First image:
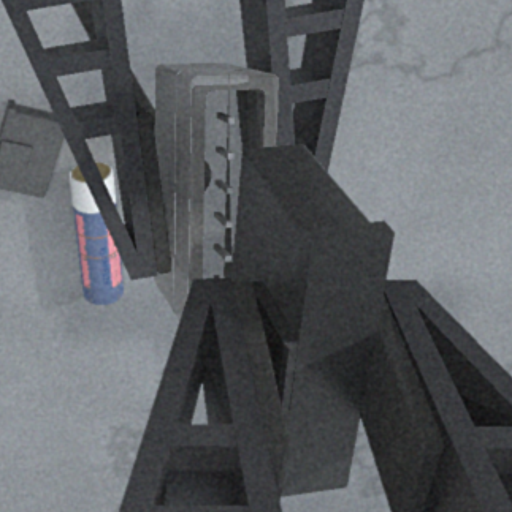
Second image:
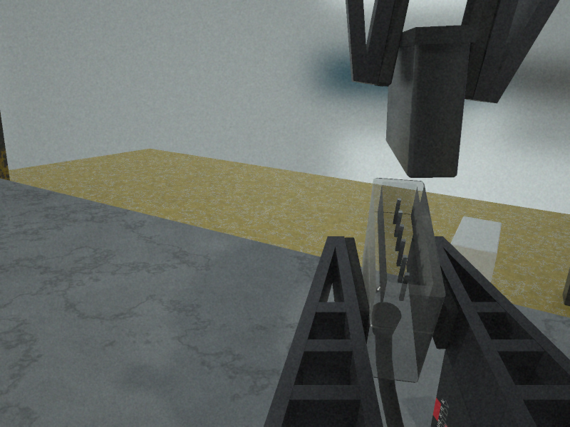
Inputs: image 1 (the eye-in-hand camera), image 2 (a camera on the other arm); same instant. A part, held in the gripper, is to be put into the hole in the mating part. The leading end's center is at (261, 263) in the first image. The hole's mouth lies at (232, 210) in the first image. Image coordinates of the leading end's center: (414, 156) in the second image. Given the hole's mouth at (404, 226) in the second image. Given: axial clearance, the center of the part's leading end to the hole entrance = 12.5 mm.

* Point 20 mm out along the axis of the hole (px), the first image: (284, 251)
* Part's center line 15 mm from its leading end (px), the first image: (314, 348)
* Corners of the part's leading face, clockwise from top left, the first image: (241, 148), (305, 142), (278, 362), (222, 369)
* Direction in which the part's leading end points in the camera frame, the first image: [-0.17, -0.52, 0.84]
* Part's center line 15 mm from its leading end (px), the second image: (421, 61)
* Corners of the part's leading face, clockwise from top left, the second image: (385, 141), (420, 140), (458, 178), (407, 178)
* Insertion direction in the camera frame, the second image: [0.01, 0.79, 0.61]
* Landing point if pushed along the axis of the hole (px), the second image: (403, 215)
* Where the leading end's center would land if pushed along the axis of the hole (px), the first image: (231, 236)
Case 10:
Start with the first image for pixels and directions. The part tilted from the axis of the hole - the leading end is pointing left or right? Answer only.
Left
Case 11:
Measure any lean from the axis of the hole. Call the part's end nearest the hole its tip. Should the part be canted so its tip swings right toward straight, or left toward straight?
Right
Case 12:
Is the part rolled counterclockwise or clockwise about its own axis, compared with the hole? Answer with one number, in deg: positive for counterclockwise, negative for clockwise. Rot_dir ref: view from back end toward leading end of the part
3
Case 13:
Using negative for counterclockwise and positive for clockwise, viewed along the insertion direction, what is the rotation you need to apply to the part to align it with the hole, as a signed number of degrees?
+3°
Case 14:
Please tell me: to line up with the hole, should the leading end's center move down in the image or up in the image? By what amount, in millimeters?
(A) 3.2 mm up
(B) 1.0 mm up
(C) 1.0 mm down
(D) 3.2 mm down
A
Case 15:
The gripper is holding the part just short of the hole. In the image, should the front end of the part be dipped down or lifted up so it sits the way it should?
down
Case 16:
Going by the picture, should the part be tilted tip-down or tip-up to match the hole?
tip-down
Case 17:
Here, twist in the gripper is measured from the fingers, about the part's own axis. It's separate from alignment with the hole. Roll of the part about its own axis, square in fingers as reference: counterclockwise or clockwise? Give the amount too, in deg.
Counterclockwise, 1°
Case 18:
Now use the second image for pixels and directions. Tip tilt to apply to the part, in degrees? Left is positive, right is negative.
+7°
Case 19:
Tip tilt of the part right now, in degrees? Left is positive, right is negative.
-7°
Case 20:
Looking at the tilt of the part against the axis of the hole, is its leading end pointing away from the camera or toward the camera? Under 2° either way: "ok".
Toward
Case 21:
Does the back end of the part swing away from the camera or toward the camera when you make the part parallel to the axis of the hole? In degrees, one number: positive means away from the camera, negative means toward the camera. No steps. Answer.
-17
